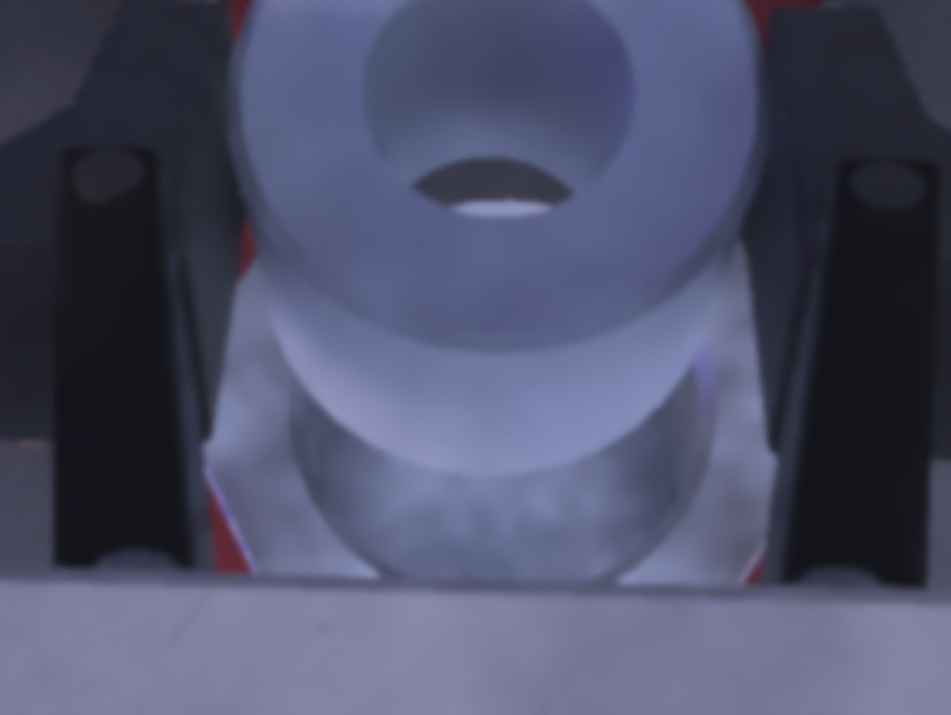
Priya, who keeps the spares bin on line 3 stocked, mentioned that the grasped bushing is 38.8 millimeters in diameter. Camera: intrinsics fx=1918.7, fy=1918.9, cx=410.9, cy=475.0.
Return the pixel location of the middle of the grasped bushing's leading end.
(488, 259)
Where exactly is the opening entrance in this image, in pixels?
(501, 401)
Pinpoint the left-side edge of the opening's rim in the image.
(304, 396)
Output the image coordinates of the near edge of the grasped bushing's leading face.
(482, 475)
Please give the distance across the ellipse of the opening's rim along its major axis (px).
396
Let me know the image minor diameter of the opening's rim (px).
377
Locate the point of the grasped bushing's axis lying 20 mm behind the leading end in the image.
(494, 155)
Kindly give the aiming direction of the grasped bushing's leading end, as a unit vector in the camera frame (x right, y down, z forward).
[0.02, 0.29, 0.96]
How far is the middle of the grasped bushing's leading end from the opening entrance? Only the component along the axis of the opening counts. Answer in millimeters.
28 mm
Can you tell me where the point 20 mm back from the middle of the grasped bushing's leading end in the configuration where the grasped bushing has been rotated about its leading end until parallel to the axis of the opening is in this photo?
(490, 164)
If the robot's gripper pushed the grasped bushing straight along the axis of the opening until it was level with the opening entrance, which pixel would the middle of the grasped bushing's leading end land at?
(487, 360)
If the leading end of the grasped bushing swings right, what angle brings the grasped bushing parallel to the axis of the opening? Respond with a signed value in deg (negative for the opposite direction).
0.9
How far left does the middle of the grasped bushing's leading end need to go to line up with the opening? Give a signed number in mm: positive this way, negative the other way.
-2
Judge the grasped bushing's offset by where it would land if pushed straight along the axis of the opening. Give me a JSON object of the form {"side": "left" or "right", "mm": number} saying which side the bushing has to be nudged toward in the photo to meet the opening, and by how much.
{"side": "right", "mm": 2}
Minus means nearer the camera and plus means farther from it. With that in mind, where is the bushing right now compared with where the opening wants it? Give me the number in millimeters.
+4 mm
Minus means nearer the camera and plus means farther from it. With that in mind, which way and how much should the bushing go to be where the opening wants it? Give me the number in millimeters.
-4 mm
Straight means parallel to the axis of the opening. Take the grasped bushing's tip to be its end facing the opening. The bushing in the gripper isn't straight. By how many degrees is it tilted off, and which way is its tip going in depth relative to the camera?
2.2°, tip toward the camera
